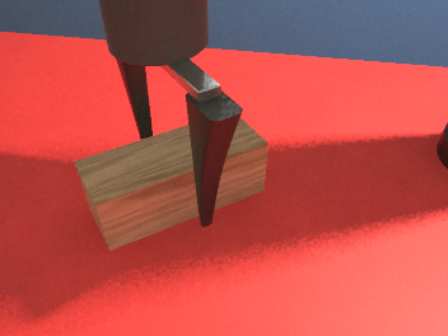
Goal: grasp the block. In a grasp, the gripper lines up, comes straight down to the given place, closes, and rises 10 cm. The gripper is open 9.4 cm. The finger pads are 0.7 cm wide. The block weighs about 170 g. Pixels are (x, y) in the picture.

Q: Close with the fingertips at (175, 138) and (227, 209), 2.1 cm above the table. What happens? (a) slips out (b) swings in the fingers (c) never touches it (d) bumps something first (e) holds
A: e
